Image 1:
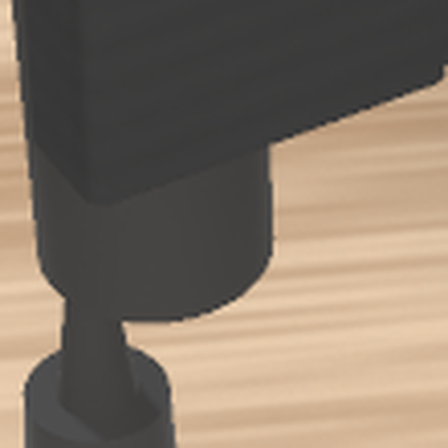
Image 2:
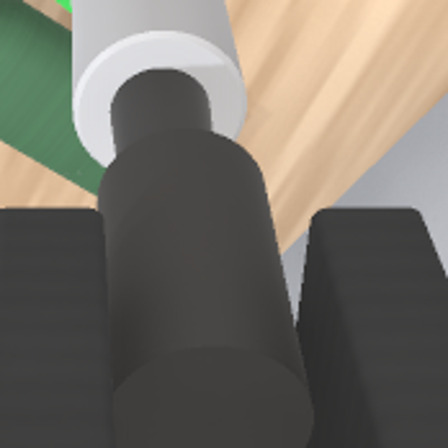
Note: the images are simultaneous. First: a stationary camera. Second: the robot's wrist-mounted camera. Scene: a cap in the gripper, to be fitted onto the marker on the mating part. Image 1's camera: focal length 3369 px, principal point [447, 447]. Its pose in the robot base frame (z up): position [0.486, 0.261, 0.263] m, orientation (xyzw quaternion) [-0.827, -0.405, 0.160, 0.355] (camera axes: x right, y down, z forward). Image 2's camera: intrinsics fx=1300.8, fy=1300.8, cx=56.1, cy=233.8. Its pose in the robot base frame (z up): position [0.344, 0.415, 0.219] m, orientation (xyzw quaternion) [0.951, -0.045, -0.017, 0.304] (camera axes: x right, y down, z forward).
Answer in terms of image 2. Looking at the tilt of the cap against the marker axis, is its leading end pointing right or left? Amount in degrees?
0 degrees
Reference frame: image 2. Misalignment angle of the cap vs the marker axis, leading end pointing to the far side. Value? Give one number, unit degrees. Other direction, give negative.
-1
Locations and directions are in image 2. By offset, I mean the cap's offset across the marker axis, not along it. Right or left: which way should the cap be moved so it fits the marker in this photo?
left
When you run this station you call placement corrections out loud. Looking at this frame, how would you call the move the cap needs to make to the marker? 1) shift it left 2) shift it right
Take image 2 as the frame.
1
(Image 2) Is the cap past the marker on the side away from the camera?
No
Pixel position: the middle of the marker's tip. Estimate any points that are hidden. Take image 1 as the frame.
[90, 292]
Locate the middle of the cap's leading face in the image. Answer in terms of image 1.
[155, 247]
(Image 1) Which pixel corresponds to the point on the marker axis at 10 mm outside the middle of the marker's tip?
[81, 170]
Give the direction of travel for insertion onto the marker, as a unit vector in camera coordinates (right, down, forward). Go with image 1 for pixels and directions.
[-0.02, 0.72, 0.70]
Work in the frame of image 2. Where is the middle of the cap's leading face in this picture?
[181, 198]
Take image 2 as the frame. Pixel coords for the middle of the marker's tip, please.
[174, 229]
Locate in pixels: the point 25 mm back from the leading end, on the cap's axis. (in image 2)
[204, 391]
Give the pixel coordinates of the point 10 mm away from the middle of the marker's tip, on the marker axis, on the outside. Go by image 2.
[182, 296]
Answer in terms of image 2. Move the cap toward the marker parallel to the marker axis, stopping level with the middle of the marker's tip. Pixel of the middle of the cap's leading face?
[179, 187]
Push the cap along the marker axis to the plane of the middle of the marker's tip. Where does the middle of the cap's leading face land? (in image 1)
[156, 269]
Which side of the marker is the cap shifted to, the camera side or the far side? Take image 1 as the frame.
The far side, 2 mm.
